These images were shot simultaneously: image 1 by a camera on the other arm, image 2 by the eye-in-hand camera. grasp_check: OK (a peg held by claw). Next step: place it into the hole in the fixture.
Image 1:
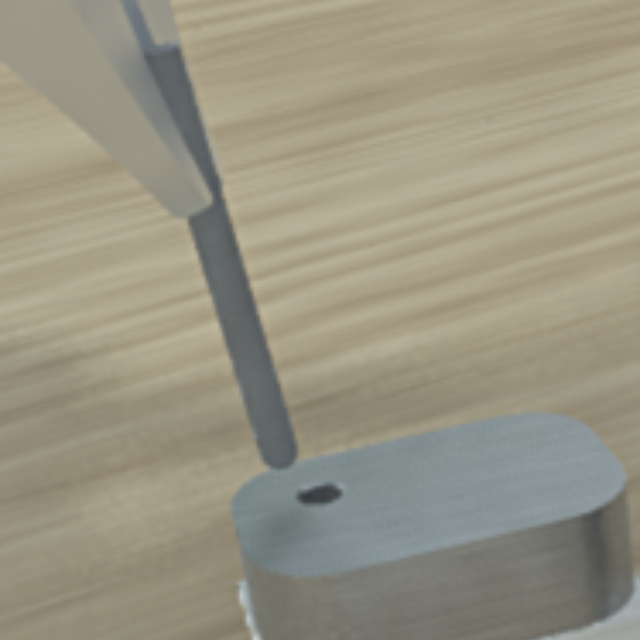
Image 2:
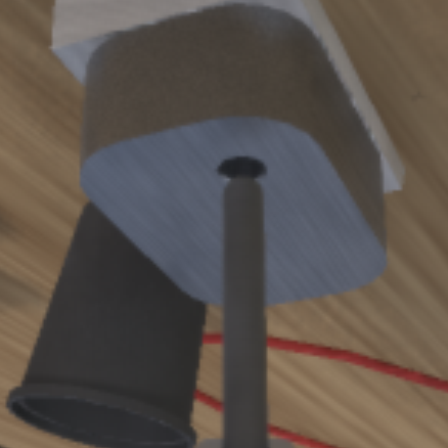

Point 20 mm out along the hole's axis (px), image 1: (294, 351)
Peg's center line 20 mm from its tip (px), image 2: (244, 322)
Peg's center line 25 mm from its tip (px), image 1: (229, 285)
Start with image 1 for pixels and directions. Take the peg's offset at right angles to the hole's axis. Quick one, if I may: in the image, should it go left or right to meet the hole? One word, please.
right
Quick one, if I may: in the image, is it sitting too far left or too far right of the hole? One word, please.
left
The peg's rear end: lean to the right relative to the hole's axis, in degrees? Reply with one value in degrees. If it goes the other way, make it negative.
-5
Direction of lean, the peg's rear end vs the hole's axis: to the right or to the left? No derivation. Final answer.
Left
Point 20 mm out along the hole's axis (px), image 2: (241, 314)
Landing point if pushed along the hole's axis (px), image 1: (289, 494)
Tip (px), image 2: (243, 180)
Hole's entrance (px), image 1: (320, 493)
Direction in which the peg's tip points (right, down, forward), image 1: [0.17, 0.86, 0.48]
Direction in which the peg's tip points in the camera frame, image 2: [-0.01, -0.89, 0.46]
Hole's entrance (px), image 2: (242, 170)
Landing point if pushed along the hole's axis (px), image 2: (243, 152)
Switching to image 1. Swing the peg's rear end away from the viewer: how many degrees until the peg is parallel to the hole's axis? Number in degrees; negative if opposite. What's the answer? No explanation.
-2
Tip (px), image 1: (283, 467)
